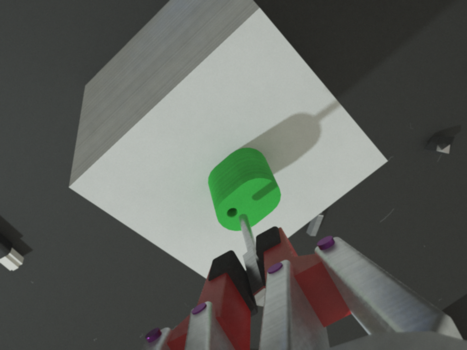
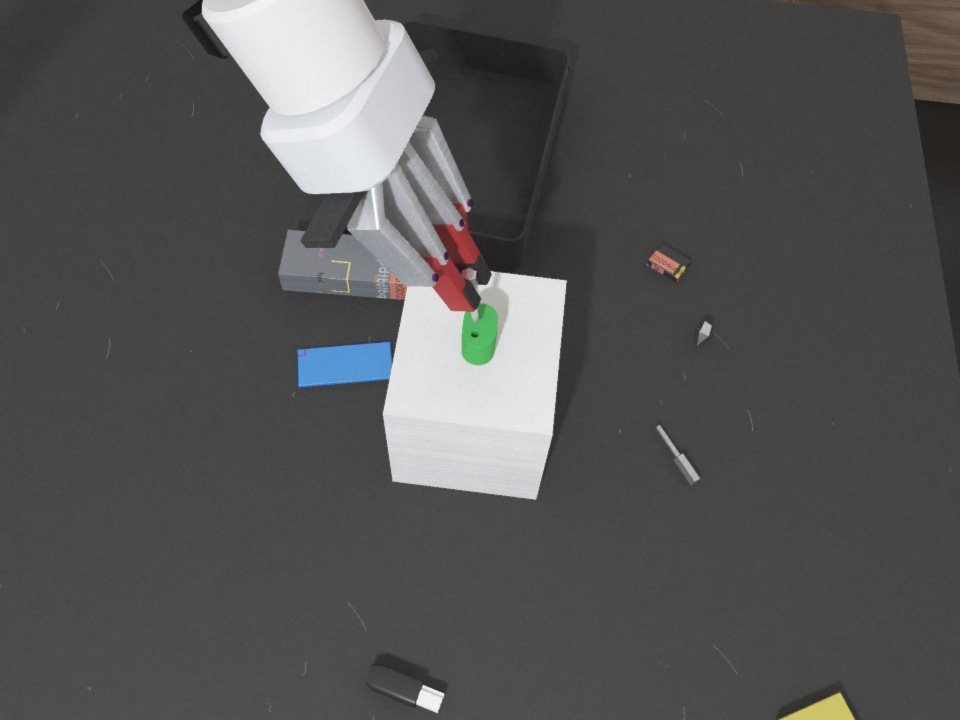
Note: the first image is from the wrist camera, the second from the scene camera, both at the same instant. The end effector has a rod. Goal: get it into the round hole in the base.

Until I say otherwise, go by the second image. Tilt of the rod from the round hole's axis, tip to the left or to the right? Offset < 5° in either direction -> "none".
right

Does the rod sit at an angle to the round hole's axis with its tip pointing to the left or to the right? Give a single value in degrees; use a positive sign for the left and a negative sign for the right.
-6.6

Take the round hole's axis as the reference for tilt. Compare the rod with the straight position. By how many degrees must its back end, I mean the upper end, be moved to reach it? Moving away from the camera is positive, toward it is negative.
-2.7°

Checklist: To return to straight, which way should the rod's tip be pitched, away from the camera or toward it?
The tip should be pitched 2.7° away from the camera.

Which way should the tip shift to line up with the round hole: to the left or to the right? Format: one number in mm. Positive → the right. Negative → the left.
0

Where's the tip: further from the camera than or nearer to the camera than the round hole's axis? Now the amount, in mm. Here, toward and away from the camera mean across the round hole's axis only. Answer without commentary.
further, 4 mm

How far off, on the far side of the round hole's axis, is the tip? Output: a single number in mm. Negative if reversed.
4
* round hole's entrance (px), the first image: [232, 212]
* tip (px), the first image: [243, 217]
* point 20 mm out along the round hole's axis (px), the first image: [241, 242]
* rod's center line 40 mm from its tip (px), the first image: [260, 278]
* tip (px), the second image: [475, 322]
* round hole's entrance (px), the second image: [474, 333]
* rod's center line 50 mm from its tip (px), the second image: [468, 273]
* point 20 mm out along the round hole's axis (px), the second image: [475, 317]
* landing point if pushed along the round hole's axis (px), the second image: [475, 328]
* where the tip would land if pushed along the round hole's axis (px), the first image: [239, 207]

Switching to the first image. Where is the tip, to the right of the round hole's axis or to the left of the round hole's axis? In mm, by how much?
right, 4 mm

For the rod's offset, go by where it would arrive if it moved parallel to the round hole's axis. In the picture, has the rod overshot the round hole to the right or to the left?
It has overshot to the right.
